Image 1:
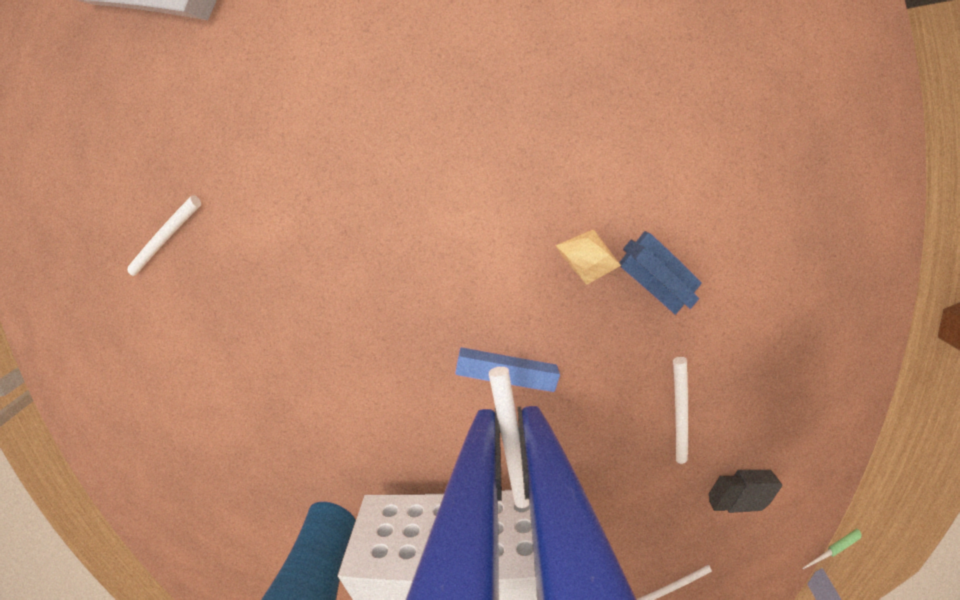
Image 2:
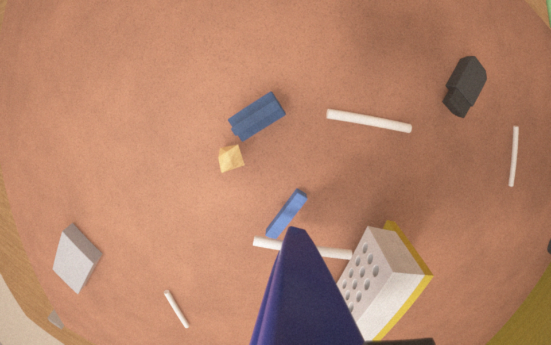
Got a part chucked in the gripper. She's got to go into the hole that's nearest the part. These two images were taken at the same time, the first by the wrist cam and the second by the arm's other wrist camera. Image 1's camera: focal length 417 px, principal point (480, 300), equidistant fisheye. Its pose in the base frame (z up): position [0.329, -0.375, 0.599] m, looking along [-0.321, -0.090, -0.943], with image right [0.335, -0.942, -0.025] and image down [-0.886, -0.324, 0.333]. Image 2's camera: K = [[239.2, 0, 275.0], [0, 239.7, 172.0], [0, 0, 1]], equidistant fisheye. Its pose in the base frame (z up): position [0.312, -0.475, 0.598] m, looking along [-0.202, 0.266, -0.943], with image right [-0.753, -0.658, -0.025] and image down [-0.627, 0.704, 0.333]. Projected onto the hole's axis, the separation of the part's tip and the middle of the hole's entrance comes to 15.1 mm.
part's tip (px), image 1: (522, 502)
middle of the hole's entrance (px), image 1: (523, 526)
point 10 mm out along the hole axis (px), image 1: (522, 511)
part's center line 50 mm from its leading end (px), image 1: (504, 402)
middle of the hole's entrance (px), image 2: (369, 258)
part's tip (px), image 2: (350, 254)
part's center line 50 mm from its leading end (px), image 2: (273, 243)
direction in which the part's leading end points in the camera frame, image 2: [0.98, 0.19, 0.04]
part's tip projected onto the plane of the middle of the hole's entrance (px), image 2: (369, 257)
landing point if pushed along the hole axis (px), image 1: (524, 524)

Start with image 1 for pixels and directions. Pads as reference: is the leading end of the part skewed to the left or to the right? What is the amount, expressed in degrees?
right, 6 degrees

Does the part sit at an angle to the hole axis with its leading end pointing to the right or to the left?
right

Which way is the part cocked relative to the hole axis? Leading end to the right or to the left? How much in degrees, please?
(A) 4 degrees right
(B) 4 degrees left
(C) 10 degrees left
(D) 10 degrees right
A

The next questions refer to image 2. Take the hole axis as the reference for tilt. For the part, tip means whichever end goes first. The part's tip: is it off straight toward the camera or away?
Toward, by 2°.

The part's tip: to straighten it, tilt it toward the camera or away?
Away, by 2°.
